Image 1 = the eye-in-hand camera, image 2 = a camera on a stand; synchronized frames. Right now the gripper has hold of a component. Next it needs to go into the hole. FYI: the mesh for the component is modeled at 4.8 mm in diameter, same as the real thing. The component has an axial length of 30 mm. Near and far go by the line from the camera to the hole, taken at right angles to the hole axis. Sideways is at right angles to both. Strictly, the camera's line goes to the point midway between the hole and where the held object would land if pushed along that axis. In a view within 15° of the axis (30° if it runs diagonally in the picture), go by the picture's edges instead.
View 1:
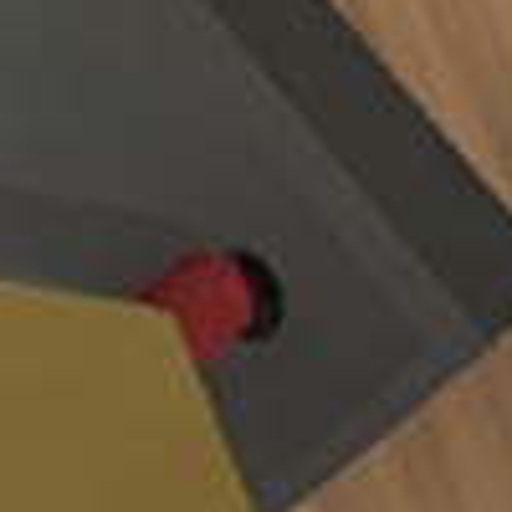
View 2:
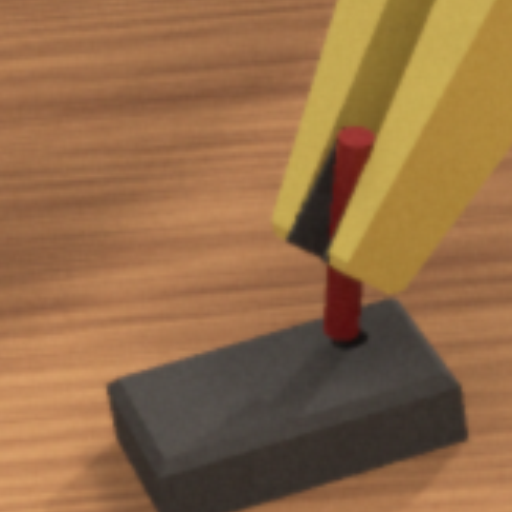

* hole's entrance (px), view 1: (243, 295)
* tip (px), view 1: (210, 291)
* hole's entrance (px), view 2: (349, 338)
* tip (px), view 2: (340, 329)
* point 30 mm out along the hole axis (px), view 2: (318, 138)
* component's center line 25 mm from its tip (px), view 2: (353, 169)
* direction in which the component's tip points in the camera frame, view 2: [-0.13, 0.80, 0.59]
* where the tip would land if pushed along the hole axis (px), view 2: (342, 340)
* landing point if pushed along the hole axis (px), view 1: (231, 279)
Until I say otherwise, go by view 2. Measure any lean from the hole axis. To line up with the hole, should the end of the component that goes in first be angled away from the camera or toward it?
toward
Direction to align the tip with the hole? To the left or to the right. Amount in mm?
right, 0.9 mm
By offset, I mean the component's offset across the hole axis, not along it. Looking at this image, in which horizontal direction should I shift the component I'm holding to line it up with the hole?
To the right.
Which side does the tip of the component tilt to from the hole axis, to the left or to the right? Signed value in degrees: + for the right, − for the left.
-11
